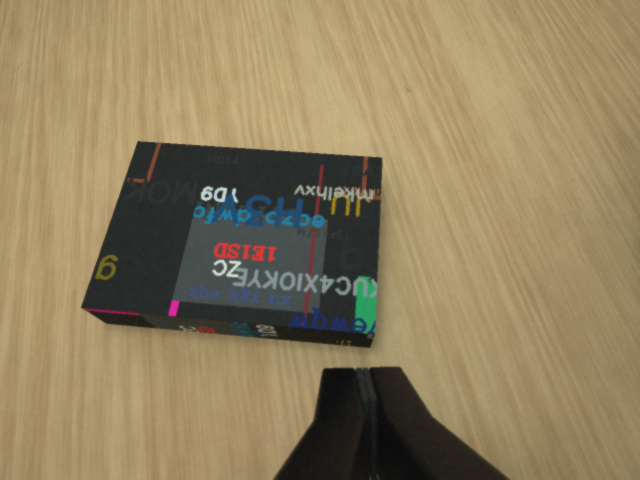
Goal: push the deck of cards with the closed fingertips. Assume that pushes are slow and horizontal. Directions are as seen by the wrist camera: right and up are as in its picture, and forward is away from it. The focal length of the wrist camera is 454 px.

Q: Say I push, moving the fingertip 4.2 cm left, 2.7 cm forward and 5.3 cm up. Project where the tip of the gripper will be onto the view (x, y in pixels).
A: (236, 223)

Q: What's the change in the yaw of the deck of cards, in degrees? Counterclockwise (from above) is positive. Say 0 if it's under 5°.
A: 7
